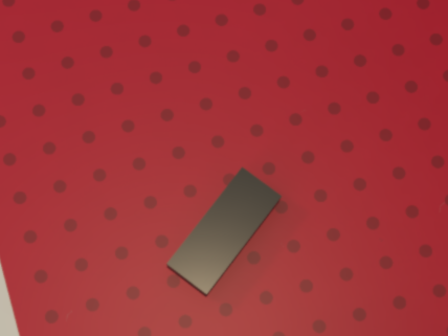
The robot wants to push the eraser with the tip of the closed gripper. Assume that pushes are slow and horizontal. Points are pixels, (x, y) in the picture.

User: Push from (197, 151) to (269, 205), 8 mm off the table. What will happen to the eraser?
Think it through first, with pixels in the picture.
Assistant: In the picture, it goes mostly right.
The center of mass is at (224, 232).
The push's line passes above the center of mass.
Pushing right, above the center of mass, turns it clockwise.
Answer: It slides, and turns clockwise by about 40° (seen from above).
